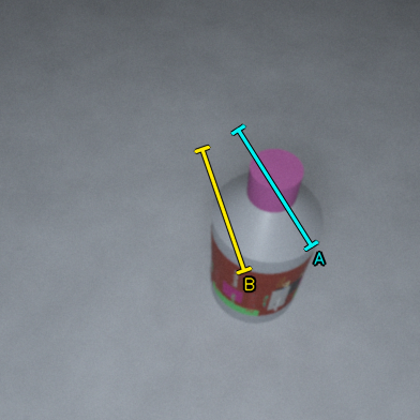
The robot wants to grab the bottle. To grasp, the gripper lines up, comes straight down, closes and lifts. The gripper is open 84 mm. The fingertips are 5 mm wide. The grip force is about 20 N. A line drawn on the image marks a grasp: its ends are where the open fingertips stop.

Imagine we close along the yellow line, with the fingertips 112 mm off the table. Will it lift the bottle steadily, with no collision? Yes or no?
No
